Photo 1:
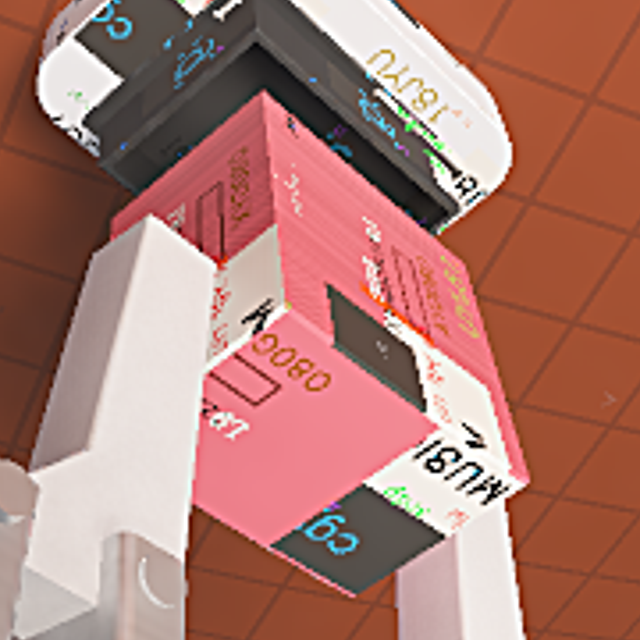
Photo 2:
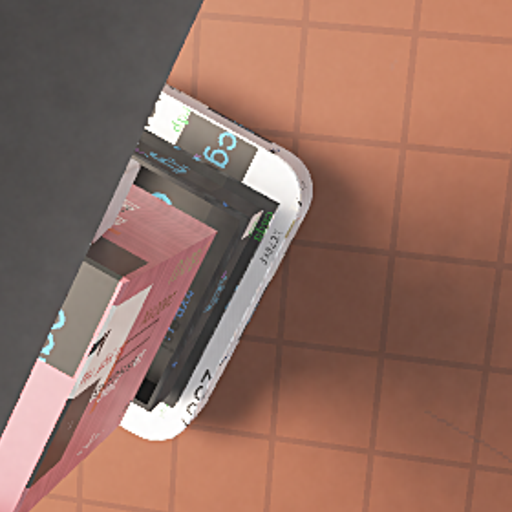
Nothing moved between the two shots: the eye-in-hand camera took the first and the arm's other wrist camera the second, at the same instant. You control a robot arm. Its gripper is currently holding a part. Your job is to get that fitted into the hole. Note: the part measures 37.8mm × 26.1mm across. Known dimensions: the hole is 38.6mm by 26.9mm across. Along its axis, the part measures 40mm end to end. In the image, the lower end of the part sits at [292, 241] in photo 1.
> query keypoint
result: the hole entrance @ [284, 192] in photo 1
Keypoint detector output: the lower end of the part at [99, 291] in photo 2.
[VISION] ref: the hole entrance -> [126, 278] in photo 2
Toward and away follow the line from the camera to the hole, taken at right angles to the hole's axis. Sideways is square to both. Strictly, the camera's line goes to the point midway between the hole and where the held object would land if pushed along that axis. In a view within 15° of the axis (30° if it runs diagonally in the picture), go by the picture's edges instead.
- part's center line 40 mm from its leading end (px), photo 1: [322, 469]
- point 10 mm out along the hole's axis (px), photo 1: [289, 236]
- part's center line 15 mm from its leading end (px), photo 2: [60, 312]
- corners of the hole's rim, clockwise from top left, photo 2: [104, 144], [240, 220], [146, 405], [18, 332]
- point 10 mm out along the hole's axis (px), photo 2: [104, 290]
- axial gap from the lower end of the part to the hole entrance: 11.4 mm
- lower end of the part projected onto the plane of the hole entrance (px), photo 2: [124, 277]
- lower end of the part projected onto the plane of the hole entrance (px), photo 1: [285, 190]
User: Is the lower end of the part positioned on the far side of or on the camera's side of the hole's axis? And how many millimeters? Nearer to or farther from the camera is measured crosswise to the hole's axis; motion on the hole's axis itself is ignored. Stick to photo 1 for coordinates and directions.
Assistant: camera's side, 0.2 mm
